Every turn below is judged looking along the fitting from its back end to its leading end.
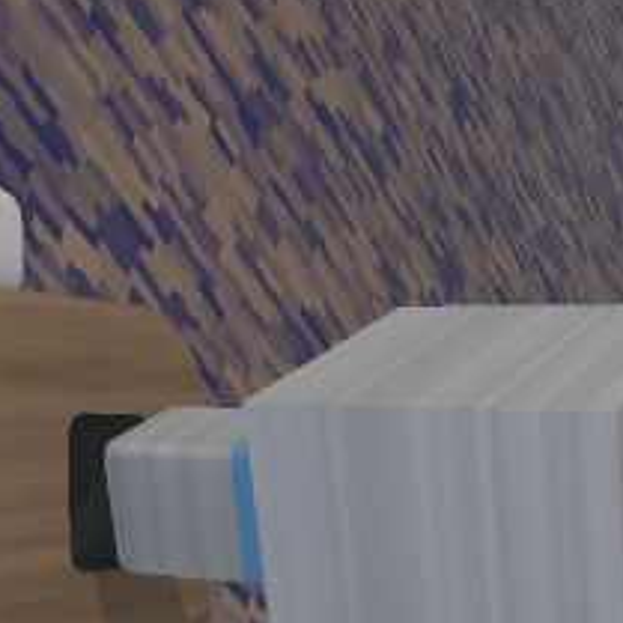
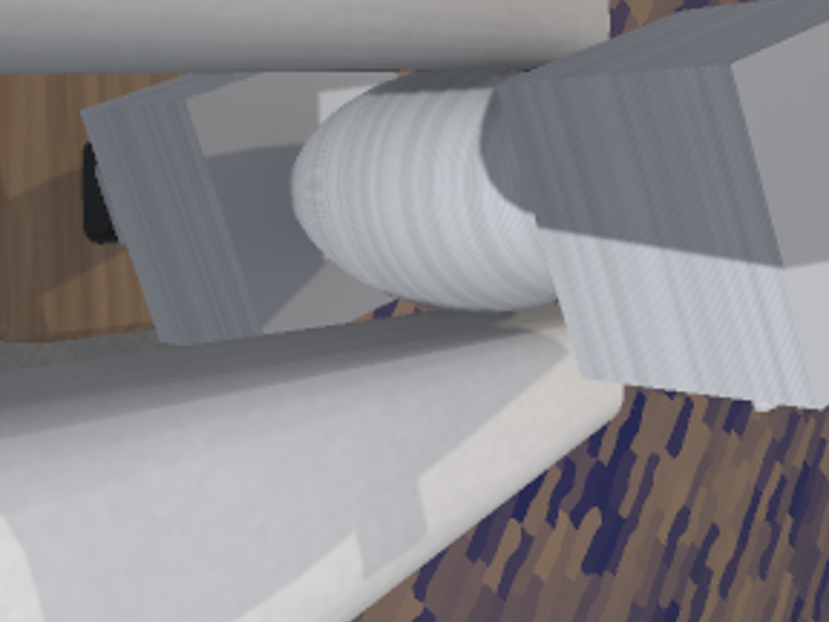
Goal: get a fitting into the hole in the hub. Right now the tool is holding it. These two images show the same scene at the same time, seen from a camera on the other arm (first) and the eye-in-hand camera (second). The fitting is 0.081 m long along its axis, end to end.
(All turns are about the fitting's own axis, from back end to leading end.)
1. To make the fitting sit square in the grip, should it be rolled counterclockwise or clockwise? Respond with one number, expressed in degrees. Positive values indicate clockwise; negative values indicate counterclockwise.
17
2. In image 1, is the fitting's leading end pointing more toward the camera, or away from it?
away
